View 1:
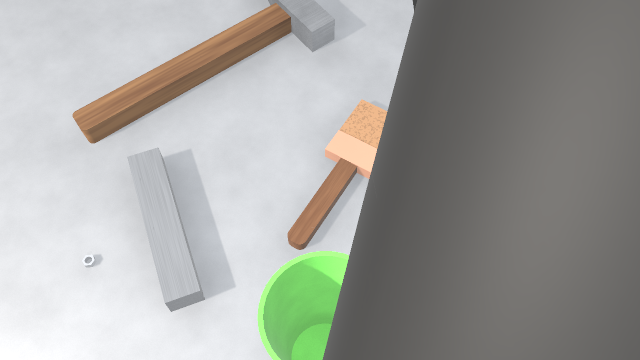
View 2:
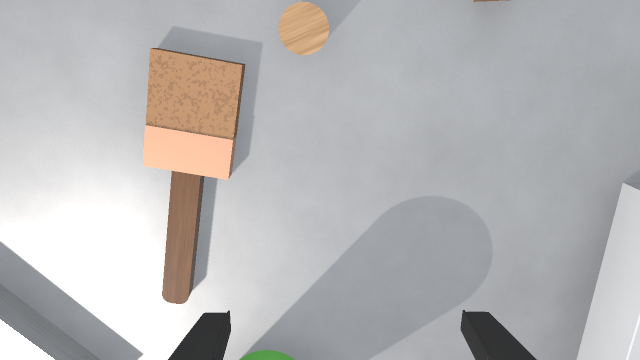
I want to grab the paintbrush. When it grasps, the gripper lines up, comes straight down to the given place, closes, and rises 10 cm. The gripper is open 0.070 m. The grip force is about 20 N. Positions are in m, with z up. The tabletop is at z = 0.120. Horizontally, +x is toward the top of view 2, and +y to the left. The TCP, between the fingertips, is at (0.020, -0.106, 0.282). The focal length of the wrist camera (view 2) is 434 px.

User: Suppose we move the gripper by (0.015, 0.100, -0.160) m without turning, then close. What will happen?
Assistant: A finger hits the paintbrush on the way in.

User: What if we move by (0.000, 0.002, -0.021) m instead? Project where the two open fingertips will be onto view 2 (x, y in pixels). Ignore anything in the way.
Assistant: (236, 283) and (436, 282)

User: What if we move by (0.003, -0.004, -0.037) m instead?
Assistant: (258, 253) and (441, 252)

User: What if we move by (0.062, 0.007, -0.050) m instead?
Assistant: (226, 94) and (416, 95)

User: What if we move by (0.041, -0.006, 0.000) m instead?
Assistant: (241, 191) and (496, 192)

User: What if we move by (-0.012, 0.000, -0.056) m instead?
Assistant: (255, 266) and (417, 265)

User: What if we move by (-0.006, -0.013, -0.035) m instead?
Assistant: (281, 278) and (463, 278)
